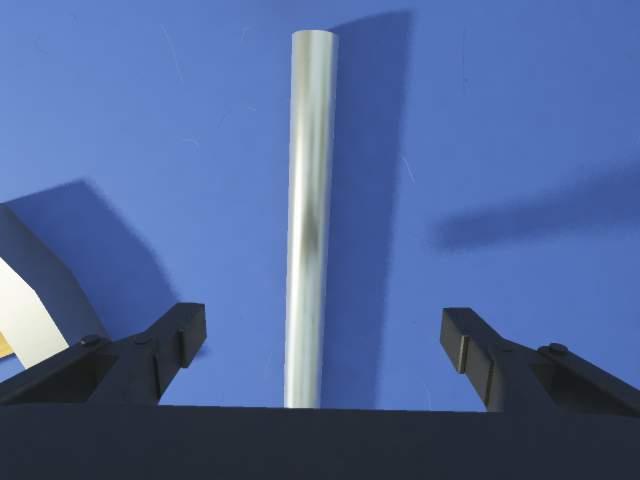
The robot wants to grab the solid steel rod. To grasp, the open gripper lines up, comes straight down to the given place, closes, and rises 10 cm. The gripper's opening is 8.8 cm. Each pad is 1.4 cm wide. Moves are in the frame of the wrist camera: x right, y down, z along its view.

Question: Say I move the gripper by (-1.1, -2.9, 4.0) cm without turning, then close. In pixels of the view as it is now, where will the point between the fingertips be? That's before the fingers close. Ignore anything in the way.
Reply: (299, 242)

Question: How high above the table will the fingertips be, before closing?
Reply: 0.6 cm

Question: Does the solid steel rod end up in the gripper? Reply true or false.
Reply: true

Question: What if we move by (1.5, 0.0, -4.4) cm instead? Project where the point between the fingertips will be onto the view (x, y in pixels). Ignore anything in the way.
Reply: (380, 359)

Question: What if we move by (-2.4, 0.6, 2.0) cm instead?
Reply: (266, 326)

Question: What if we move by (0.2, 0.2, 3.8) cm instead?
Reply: (325, 309)

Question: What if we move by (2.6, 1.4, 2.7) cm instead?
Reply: (381, 340)

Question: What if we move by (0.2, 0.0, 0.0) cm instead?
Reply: (327, 322)

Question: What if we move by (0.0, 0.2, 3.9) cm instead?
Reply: (322, 307)

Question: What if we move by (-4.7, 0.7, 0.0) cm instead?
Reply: (197, 341)
